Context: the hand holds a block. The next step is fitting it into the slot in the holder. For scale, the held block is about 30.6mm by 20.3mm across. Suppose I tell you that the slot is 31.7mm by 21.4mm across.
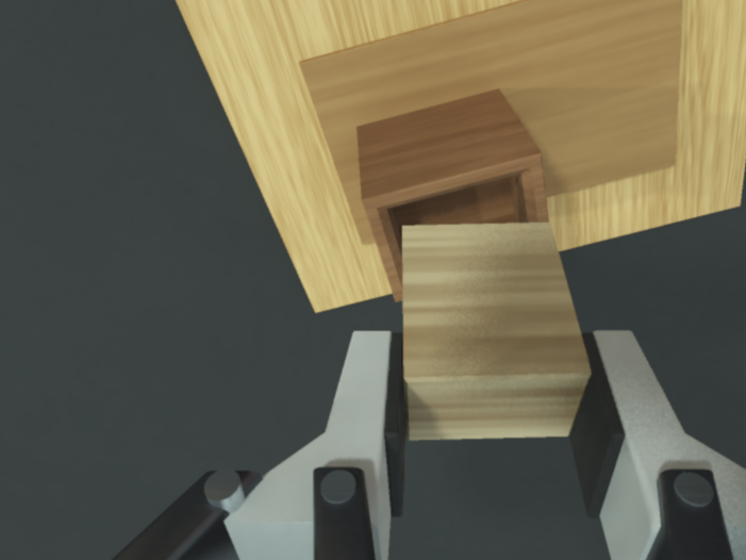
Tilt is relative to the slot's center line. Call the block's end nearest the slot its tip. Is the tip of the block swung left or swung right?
It's swung right.
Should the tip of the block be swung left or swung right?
It should be swung left.
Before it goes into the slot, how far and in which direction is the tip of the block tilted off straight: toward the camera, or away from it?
8° toward the camera
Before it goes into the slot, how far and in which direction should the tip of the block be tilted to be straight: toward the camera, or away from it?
8° away from the camera
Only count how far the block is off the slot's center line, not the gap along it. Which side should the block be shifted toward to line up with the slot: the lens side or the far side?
the far side
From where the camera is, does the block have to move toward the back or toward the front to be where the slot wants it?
back
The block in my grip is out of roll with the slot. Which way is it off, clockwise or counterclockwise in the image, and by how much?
Clockwise, by 12°.
